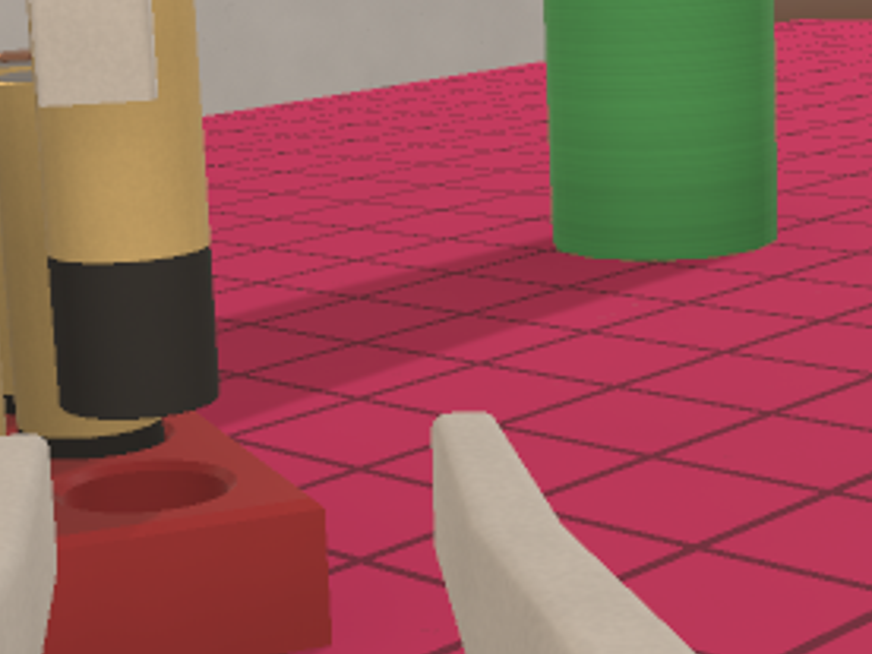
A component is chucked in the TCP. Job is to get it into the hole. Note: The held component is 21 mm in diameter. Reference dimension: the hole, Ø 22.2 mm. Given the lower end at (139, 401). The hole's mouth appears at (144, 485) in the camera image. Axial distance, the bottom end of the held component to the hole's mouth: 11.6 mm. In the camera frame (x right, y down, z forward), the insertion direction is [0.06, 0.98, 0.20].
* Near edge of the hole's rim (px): (146, 509)
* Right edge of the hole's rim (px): (228, 479)
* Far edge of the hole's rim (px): (143, 463)
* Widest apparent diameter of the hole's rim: 168 px
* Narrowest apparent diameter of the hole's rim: 47 px
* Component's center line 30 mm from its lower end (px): (123, 172)
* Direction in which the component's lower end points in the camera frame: [0.07, 0.98, 0.20]
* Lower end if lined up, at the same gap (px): (138, 400)
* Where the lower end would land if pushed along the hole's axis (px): (146, 486)
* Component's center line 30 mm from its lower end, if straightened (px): (123, 172)
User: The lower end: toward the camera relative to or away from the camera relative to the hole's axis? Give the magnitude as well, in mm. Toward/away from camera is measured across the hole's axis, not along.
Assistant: Toward, 0.5 mm
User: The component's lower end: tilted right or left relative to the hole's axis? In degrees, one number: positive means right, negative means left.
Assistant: 0
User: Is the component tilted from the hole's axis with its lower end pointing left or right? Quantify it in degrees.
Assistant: 0°
